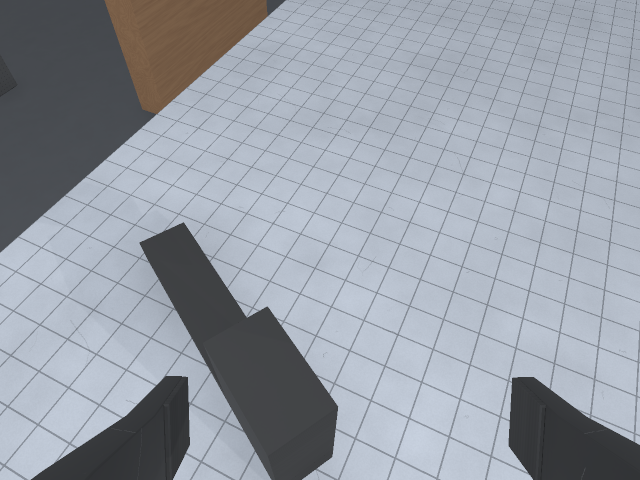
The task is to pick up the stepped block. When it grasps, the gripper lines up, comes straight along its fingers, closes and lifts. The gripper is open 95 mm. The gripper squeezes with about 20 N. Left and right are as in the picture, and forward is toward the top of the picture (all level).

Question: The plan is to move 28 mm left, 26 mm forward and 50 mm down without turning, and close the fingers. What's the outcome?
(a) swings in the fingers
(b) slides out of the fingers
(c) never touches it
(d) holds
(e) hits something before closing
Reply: d

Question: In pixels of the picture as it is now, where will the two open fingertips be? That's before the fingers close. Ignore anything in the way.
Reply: (158, 386) and (386, 386)

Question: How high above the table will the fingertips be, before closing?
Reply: 54 mm
